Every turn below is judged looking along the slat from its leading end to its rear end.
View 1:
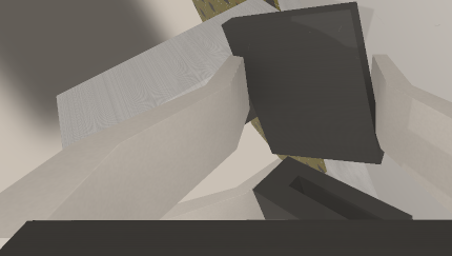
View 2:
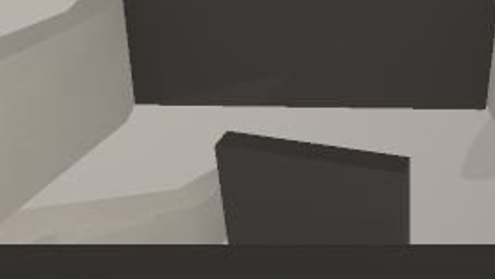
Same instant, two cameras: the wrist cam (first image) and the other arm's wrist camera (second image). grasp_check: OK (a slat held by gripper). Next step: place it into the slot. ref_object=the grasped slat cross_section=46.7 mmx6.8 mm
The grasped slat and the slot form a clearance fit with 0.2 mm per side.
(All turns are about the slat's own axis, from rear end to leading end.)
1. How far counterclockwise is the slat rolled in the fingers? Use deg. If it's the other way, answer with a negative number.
23.1

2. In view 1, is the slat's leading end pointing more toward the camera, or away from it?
Away

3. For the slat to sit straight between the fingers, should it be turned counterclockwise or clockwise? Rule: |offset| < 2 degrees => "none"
Clockwise
